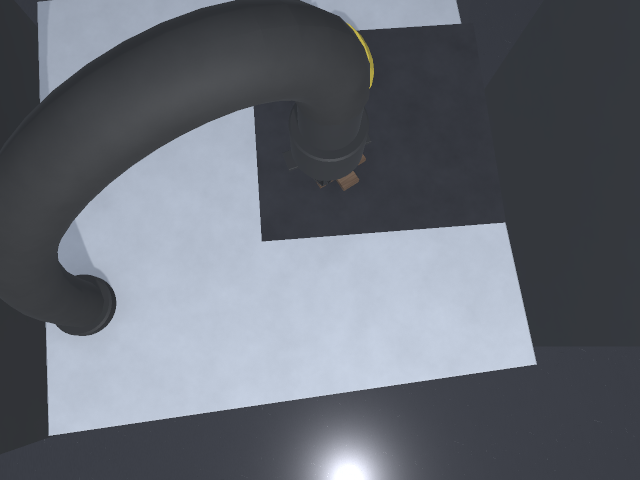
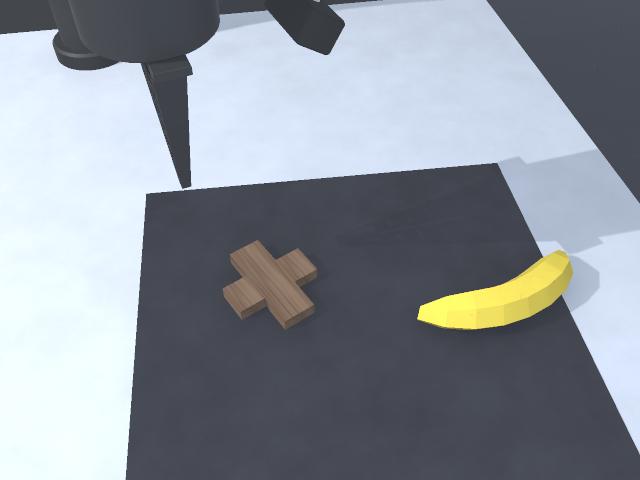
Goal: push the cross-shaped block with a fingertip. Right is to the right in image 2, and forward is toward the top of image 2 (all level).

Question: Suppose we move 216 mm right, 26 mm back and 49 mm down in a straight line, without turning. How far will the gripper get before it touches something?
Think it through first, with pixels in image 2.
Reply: Path of the gripper's tip: [185, 183] to [463, 253]
Height above the table: 101 mm to 52 mm
Nothing is in the way.
Answer: All the way
